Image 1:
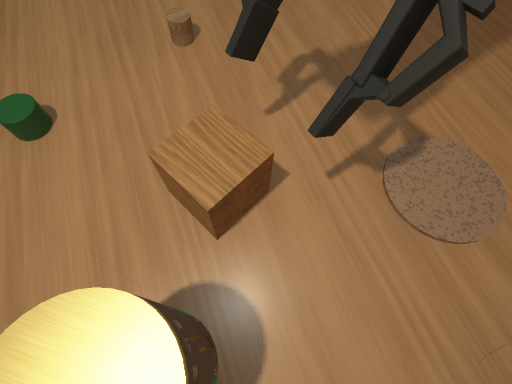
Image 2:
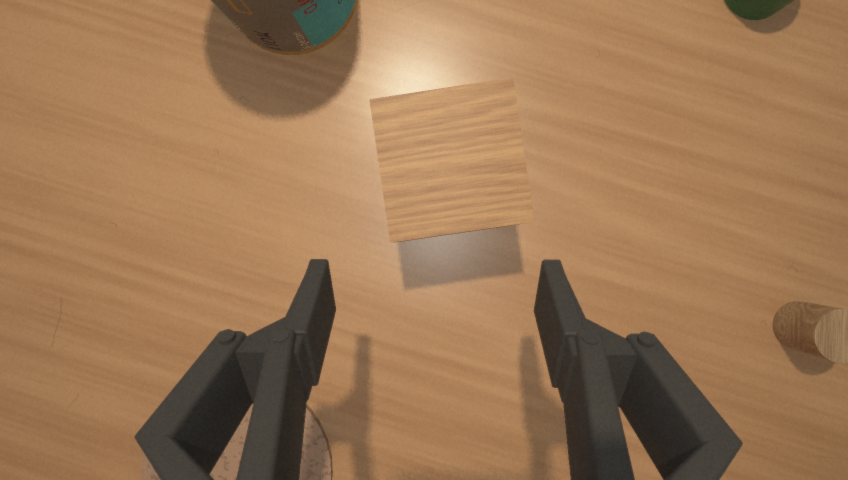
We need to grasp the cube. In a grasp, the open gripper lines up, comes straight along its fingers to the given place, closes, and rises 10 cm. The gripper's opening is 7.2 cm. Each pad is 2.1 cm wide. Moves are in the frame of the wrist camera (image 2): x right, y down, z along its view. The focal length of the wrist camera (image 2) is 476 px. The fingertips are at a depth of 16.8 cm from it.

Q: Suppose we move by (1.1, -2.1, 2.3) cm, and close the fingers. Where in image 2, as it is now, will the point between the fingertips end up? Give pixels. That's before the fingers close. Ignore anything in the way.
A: (460, 226)

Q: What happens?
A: The fingers miss it, and close on air.
